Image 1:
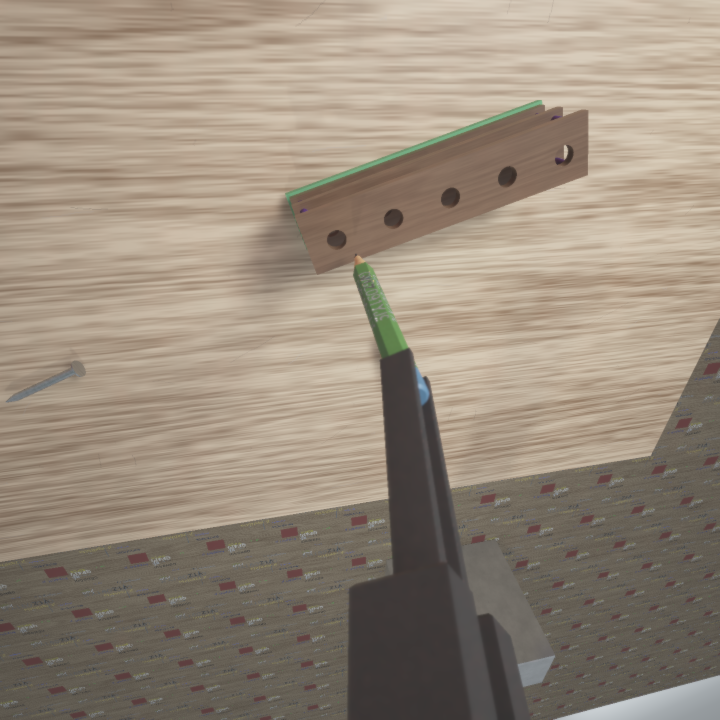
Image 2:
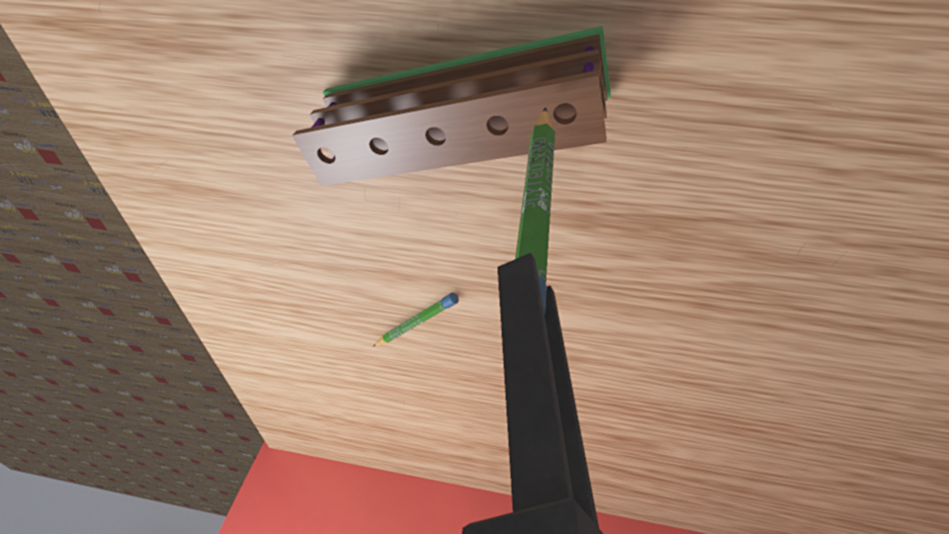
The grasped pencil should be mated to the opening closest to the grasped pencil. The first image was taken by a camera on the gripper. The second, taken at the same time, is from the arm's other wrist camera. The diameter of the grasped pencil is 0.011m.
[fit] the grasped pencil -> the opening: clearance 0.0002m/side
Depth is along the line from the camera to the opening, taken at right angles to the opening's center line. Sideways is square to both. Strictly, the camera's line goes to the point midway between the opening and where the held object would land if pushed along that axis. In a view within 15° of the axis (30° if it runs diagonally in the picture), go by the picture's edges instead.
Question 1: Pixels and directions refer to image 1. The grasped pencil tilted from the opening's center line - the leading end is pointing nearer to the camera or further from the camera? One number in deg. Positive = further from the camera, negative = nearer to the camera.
0
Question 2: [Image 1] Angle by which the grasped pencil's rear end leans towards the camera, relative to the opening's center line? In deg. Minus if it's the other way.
0
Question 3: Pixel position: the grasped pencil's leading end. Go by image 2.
[545, 108]
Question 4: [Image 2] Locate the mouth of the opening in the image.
[564, 113]
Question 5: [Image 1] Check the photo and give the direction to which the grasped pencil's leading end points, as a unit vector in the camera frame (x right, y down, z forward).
[-0.15, -0.56, 0.81]
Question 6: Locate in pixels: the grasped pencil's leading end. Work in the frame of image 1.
[355, 254]
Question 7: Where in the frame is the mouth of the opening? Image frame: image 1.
[336, 240]
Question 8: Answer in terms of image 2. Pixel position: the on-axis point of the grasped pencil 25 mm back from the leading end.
[542, 135]
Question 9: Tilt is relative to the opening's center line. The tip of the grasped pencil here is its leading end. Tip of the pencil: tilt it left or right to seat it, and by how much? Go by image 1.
Left by 3°
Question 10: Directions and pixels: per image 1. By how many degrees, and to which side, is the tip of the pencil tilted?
3° to the right
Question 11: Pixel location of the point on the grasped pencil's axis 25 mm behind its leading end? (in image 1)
[363, 272]
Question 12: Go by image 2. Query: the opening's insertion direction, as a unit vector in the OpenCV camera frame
[0.19, -0.70, 0.69]
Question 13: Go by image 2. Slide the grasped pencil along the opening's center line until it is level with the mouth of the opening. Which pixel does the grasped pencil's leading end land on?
[546, 100]
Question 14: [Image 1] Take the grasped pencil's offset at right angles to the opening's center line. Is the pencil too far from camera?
Yes
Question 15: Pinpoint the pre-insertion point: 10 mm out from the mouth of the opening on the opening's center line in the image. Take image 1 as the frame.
[339, 245]
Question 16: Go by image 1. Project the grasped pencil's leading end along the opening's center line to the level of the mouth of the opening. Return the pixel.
[353, 249]
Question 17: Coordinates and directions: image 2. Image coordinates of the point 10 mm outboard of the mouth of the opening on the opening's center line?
[563, 124]
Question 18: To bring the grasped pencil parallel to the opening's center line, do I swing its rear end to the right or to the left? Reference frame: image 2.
left
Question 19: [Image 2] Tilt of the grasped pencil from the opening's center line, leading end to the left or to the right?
left
